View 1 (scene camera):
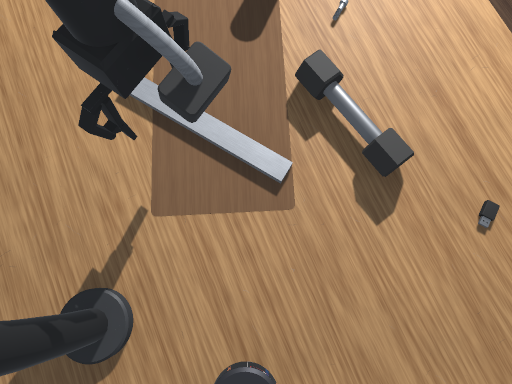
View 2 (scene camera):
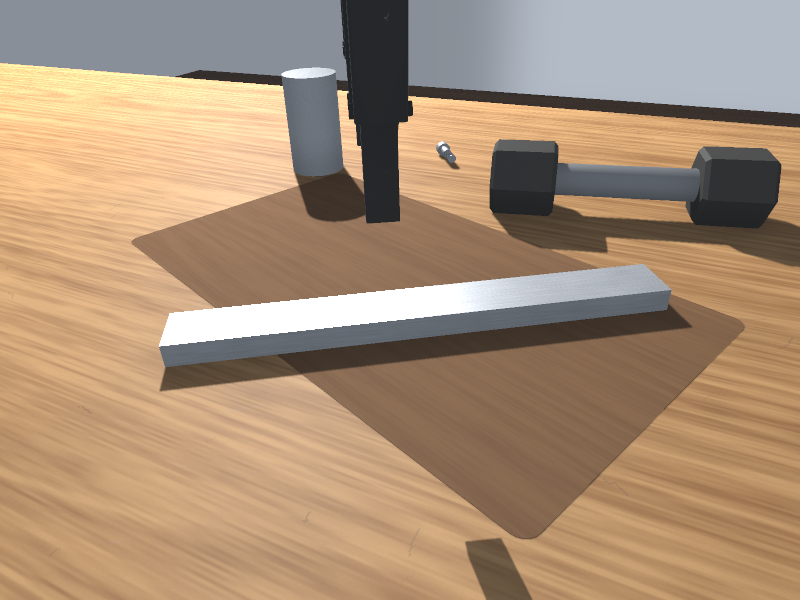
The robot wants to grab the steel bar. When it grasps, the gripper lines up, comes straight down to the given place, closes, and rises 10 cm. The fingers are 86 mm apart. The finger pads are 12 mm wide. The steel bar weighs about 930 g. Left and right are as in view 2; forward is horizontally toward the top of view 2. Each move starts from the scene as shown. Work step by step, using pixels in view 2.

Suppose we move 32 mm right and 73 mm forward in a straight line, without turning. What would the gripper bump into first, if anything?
Path of the gripper's tip: (375, 175) to (440, 126)
Height above the table: 101 mm to 101 mm
Nothing is in the way.
Answer: Nothing

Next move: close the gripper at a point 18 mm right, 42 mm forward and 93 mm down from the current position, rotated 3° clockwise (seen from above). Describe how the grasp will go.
Open fingertips: (412, 270) and (423, 352)
Their height above the table: 8 mm
Way in: clear.
The fingers overlap it by 5 mm from their tips.
Width at the pads: 32 mm
Once gripped, the pads press on it about 5° from head-on.
Weight: about 930 g
Center of mass: (422, 311), 3 mm horizontally from the middle of where it's gripped
The pads can hold that.
Answer: It's held firmly, and lifts cleanly.

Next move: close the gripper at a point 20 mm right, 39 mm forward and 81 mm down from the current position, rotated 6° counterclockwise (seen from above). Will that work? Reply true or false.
Open fingertips: (405, 257) and (442, 335)
Their height above the table: 20 mm
Way in: clear.
Between the pads: nothing. They close 7 mm short of it.
Answer: false

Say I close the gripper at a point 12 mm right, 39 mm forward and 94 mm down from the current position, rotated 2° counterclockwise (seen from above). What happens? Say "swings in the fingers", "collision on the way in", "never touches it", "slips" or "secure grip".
Open fingertips: (397, 275) and (419, 357)
Their height above the table: 7 mm
Way in: clear.
The fingers overlap it by 6 mm from their tips.
Width at the pads: 32 mm
Once gripped, the pads press on it head-on.
Weight: about 930 g
Center of mass: (422, 311), 9 mm horizontally from the middle of where it's gripped
The pads can hold that.
Answer: secure grip

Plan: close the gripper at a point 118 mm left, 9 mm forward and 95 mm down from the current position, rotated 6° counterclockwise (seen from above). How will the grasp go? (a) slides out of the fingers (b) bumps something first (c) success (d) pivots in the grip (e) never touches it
Open fingertips: (171, 308) and (149, 403)
Their height above the table: 6 mm
Way in: clear.
The fingers overlap it by 7 mm from their tips.
Width at the pads: 31 mm
Once gripped, the pads press on it head-on.
Weight: about 930 g
Center of mass: (422, 311), 139 mm horizontally from the middle of where it's gripped
That's more twist than the pads can resist.
Answer: d
